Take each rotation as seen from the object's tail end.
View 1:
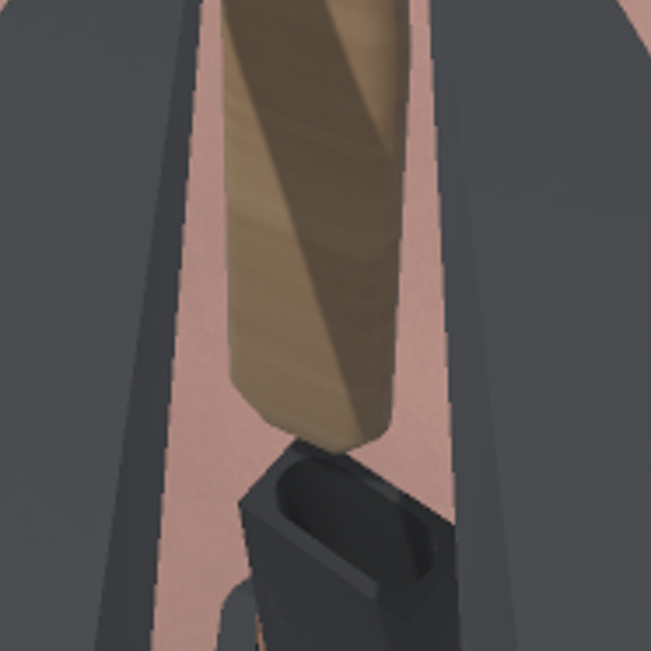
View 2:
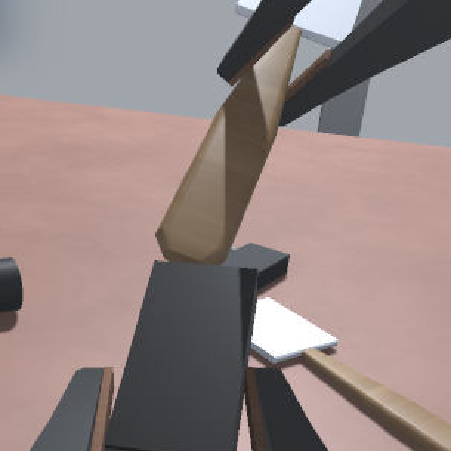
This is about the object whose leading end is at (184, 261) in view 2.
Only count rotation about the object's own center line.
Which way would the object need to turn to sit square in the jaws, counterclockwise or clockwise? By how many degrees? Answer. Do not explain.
25° counterclockwise
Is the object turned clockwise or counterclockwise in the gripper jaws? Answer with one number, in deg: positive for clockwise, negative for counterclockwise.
25
